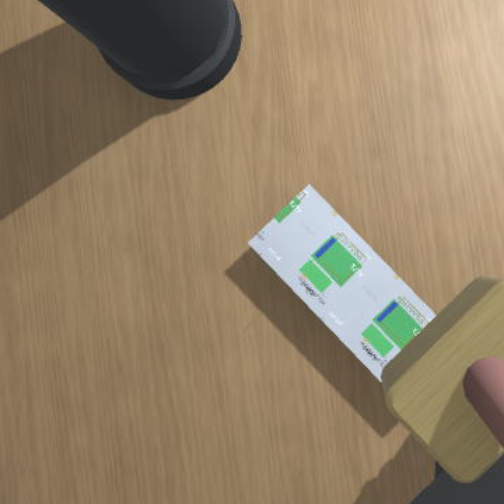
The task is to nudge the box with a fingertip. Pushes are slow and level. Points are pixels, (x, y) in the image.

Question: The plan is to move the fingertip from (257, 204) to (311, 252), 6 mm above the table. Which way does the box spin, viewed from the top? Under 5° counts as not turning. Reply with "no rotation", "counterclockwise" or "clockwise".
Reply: no rotation
